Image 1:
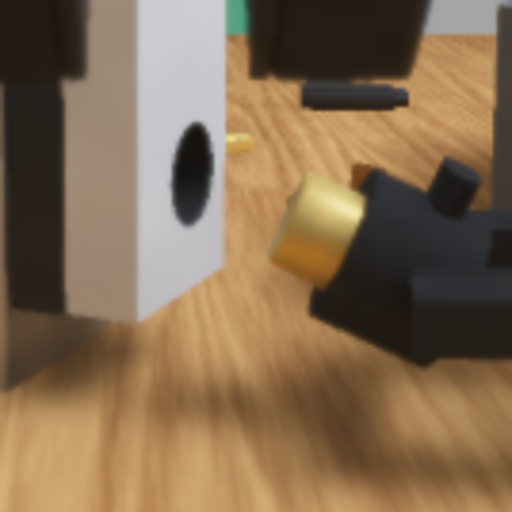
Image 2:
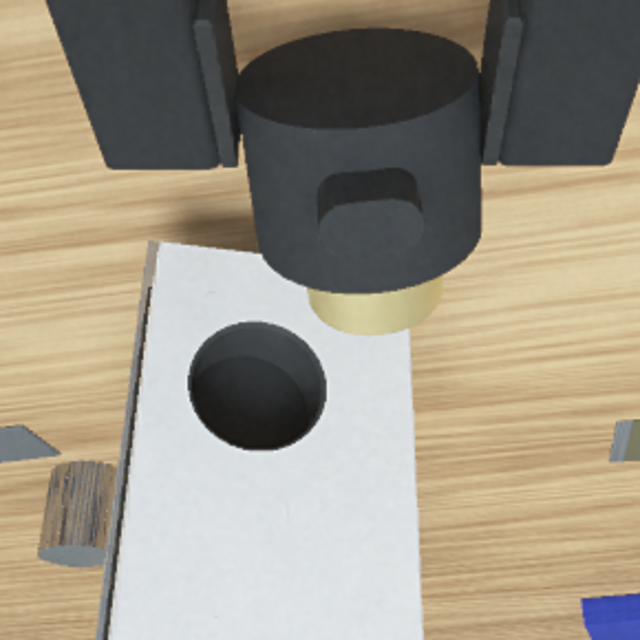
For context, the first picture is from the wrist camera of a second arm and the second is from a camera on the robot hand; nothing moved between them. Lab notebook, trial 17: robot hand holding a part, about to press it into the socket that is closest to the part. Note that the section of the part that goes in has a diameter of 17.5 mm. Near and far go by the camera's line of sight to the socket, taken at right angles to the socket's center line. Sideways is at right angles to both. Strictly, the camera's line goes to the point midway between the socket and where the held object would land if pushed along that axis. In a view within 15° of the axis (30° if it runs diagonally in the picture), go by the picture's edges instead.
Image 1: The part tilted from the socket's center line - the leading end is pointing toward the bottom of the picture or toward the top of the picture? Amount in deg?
19 degrees up
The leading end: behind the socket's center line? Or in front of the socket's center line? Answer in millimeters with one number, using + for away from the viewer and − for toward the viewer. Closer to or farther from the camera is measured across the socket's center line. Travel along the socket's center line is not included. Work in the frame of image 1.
-10
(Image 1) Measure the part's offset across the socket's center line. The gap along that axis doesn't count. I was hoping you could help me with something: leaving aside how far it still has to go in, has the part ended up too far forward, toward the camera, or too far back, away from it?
forward
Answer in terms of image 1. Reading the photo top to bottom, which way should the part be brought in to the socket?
Toward the top
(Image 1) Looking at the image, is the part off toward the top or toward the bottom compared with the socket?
It's off toward the bottom of the image.
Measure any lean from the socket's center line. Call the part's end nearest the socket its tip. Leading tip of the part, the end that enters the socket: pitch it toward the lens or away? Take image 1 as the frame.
Away
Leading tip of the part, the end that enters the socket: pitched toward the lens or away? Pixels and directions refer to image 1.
Toward the lens
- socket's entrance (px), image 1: [193, 174]
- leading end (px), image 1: [287, 216]
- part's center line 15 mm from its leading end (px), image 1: [366, 253]
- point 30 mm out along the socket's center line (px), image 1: [347, 189]
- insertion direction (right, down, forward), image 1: [-0.92, -0.06, 0.40]
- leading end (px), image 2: [375, 295]
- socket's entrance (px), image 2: [258, 384]
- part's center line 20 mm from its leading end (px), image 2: [363, 160]
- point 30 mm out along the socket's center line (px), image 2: [301, 278]
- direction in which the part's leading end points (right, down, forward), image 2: [0.07, 0.87, 0.49]
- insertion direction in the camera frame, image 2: [-0.26, 0.58, 0.77]
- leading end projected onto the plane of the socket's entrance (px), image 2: [335, 370]
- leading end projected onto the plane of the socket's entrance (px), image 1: [167, 203]
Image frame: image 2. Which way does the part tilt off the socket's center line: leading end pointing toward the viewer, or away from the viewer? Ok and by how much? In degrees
17 degrees toward
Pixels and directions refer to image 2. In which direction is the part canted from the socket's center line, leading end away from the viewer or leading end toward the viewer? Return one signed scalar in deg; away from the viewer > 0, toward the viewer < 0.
-17
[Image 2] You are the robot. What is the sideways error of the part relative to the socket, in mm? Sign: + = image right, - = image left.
+9 mm
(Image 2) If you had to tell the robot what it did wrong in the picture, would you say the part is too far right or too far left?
I'd say it's too far right.
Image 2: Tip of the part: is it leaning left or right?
Right.
